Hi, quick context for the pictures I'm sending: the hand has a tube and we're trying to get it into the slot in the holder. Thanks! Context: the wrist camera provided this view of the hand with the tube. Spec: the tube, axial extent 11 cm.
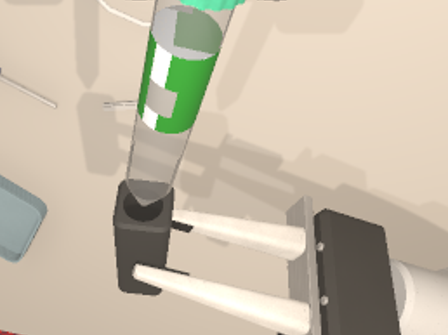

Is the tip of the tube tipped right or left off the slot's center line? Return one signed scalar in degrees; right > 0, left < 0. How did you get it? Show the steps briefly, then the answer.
Tip at (143, 200)
50 mm back along its center line: (164, 119)
If it were straight, that would be at (146, 107)
The difference has a component of 18.5 px right
At about 3.27 px/mm, that's 18.5 / 3.27 = 5.7 mm
Its rear end leans asin(5.7 / 50) = 7° that way, so its tip points left
Final answer: -7

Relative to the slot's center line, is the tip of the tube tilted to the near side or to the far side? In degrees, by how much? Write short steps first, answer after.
If it were straight, the tube would be seen about 35° from end-on
It's seen about 31° from end-on
Its rear end leans 35 - 31 = 4° to the near side, so its tip points to the far side
Final answer: Far side, 4 deg

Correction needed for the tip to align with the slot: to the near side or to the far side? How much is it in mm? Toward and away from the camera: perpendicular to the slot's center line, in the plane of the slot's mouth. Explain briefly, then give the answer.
Tip at (143, 200), slot at (143, 204)
Gap along the axis ≈ 23.3 mm
Pushed straight in, it lands at (142, 230)
Its miss has a component of 25.7 px to the near side
Scale that way ≈ 1.85 px/mm
Offset = 25.7 / 1.85 = 13.9 mm
Final answer: Far side, 13.9 mm

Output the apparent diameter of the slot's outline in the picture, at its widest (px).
40 px

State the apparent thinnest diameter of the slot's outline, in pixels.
33 px

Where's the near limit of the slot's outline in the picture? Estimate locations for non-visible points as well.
(142, 221)

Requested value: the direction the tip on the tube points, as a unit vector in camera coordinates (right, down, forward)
[-0.18, 0.38, 0.91]
